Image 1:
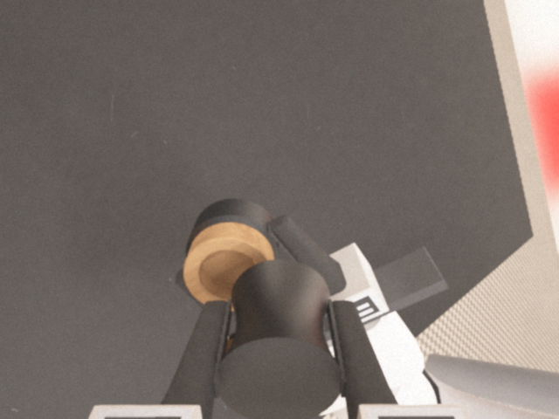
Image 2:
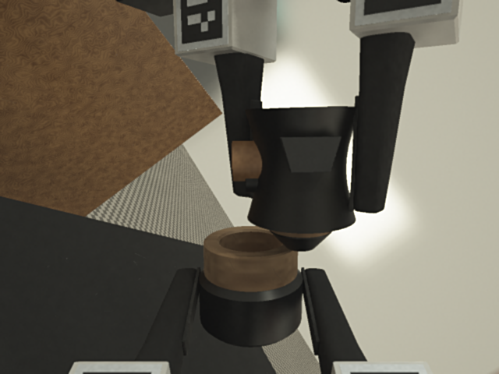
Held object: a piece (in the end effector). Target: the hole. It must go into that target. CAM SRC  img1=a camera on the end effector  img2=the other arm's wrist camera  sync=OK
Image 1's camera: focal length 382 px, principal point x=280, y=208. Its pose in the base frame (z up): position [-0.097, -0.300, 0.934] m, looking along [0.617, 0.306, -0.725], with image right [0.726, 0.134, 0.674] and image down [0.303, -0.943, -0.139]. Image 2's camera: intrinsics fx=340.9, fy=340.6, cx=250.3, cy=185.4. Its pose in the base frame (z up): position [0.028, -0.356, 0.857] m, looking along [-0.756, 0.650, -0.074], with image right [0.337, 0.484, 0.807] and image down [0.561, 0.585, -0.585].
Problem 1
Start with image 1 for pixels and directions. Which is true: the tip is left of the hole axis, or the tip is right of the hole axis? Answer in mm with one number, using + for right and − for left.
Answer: 15.0
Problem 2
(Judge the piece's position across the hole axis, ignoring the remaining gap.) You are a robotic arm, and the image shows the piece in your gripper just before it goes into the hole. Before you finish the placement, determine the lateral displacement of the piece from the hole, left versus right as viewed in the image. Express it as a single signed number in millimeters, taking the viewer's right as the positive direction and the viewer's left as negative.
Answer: +15.0 mm
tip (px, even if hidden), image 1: x=280, y=281
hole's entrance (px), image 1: x=228, y=276
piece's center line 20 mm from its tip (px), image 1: x=279, y=334
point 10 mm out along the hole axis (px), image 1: x=223, y=299
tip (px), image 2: x=300, y=246
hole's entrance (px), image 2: x=250, y=239
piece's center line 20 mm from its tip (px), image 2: x=300, y=167
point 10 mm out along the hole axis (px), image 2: x=250, y=204
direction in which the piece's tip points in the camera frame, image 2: [0.02, 0.98, 0.19]
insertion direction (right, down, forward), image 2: [0.00, 0.98, 0.18]
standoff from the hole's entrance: 1.2 mm
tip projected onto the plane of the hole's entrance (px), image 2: x=300, y=250
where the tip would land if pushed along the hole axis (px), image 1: x=280, y=278
